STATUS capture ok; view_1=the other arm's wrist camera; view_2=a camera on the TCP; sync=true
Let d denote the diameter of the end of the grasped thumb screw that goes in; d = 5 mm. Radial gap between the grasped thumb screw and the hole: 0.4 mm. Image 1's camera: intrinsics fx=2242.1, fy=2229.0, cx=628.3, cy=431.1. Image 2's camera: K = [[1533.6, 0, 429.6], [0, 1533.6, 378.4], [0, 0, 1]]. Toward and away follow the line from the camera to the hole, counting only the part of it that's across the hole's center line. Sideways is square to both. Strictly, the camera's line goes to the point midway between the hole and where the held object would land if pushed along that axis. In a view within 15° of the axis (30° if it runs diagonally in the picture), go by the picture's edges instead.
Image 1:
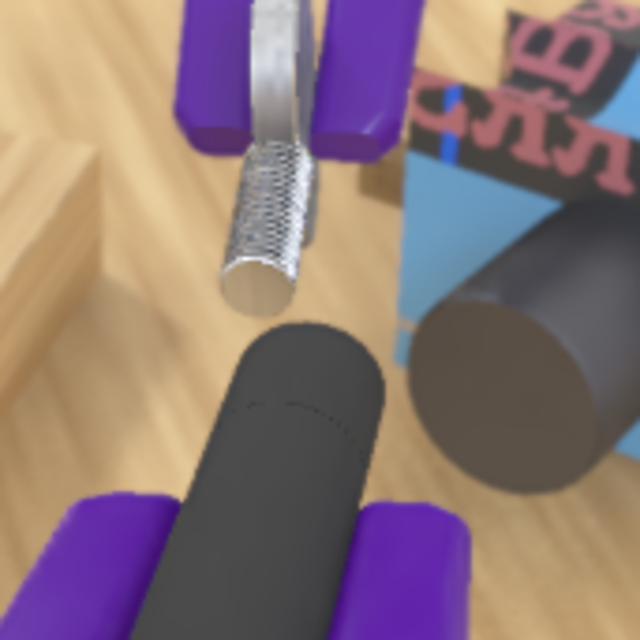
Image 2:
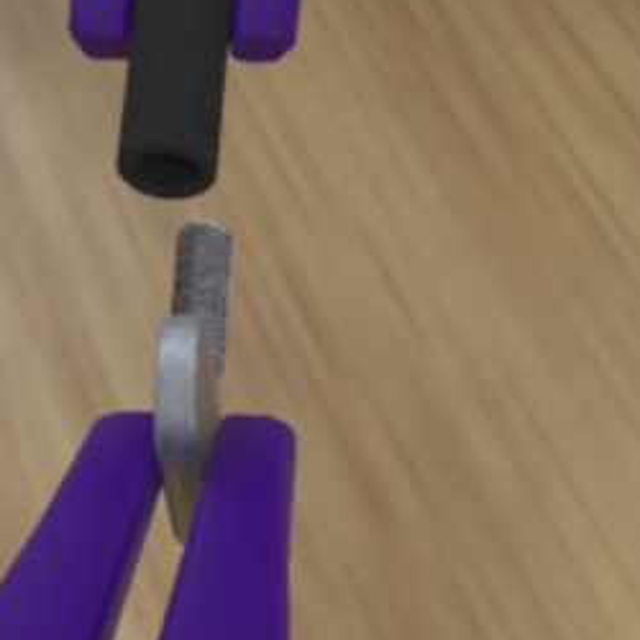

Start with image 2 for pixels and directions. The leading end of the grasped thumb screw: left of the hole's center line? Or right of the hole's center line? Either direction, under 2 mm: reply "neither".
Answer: Right

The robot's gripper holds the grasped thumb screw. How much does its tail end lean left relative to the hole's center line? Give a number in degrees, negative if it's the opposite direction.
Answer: 0

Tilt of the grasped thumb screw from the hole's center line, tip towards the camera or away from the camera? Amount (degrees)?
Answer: 13° away

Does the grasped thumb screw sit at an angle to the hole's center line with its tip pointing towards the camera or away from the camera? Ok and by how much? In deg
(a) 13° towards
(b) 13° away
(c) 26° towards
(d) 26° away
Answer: b

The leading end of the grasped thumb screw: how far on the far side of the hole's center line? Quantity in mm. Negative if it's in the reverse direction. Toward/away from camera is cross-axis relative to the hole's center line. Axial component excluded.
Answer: -3.4

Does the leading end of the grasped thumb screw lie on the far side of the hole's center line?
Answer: No
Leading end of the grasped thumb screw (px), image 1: (256, 289)
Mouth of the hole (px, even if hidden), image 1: (310, 387)
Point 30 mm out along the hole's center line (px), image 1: (366, 208)
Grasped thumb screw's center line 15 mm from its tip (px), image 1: (279, 162)
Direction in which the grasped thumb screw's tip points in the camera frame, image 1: [0.03, 0.64, -0.77]
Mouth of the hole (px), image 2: (166, 174)
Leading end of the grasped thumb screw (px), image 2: (205, 238)
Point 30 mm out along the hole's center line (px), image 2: (135, 474)
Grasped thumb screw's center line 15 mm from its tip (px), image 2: (195, 369)
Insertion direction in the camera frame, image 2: [0.01, -0.89, 0.46]
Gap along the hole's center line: 8.5 mm
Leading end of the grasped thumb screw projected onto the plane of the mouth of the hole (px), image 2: (212, 158)
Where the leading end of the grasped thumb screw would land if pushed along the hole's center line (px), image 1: (234, 345)
